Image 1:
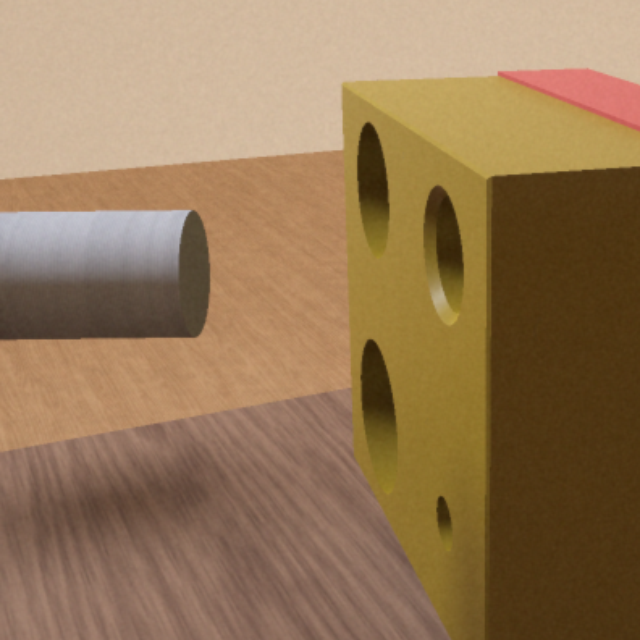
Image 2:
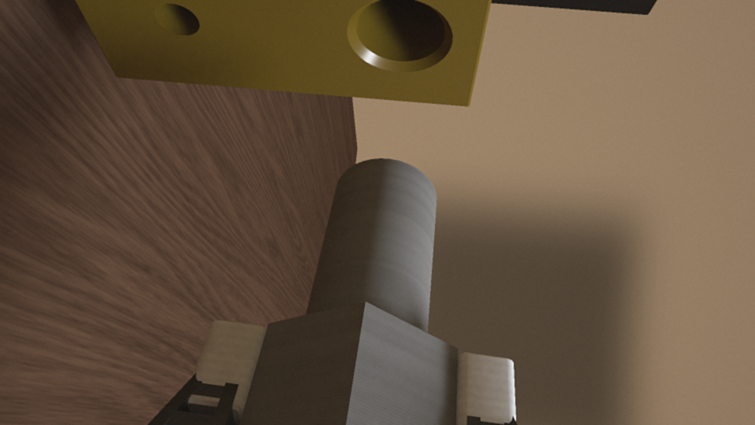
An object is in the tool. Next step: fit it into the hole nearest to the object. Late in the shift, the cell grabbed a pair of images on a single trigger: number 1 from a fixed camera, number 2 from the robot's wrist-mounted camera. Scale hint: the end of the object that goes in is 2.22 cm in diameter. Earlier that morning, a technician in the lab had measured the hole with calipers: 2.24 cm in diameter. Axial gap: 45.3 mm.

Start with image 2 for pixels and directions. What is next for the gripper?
Swing the object's tail end 18.5° farther from the camera, pivoting on its tip. Shift the object 0.9 mm left and 0.9 mm closer to the camera. Then guide it straight in.
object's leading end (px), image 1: [195, 273]
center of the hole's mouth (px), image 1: [442, 255]
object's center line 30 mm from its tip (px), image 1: [21, 275]
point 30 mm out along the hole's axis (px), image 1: [282, 269]
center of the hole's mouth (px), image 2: [399, 37]
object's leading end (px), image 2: [385, 198]
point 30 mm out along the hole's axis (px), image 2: [388, 137]
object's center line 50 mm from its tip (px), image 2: [354, 402]
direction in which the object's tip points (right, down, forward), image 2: [0.11, -0.68, 0.72]
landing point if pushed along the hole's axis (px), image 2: [403, 40]
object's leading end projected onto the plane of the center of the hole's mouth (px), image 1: [443, 252]
